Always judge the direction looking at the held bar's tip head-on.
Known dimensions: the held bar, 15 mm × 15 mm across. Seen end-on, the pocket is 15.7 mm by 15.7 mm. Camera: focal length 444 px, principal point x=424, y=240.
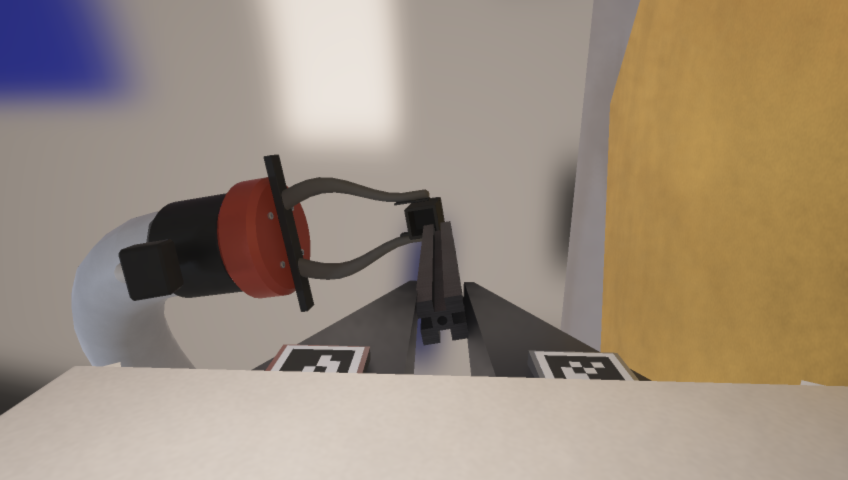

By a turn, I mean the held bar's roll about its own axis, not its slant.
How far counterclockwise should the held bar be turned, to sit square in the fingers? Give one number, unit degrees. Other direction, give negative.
+12
